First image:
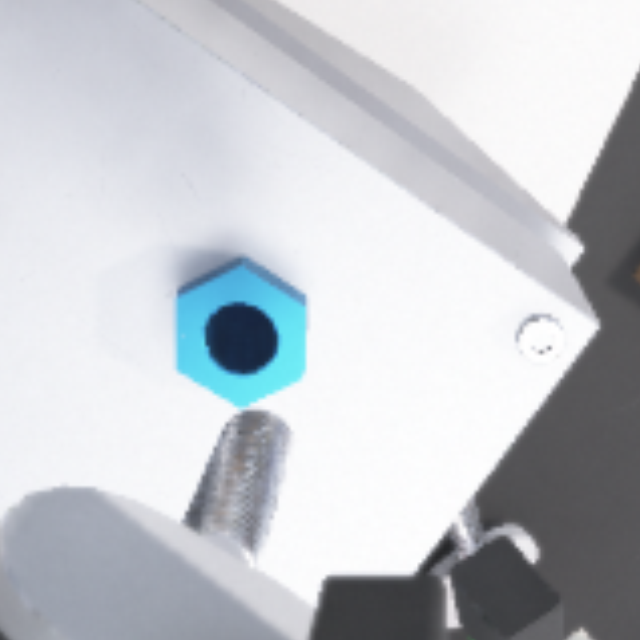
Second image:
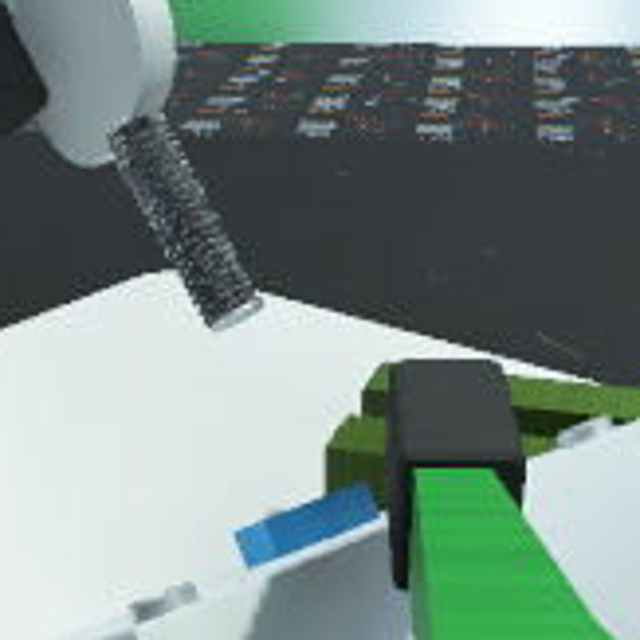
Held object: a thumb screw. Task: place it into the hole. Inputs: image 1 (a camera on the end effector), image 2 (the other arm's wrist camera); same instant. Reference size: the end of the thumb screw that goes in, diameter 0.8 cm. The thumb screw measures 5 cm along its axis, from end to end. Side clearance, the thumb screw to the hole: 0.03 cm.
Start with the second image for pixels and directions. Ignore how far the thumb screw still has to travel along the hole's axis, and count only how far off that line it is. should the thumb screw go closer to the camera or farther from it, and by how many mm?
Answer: farther from the camera, 4.3 mm

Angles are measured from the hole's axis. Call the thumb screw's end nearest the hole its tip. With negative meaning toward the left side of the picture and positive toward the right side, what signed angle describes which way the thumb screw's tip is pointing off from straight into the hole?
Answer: +7°

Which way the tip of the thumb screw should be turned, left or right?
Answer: It should be turned to the left.

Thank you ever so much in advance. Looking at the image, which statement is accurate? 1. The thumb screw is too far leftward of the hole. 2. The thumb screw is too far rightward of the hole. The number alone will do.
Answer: 2
